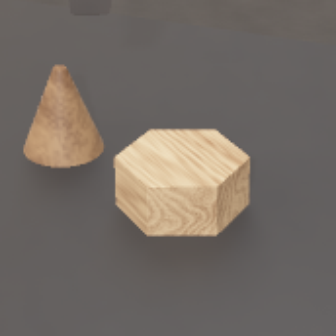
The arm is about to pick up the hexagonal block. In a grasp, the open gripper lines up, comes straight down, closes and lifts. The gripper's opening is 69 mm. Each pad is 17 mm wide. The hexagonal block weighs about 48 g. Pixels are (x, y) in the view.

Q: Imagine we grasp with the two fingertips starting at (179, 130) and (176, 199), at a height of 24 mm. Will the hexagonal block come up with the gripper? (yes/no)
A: yes
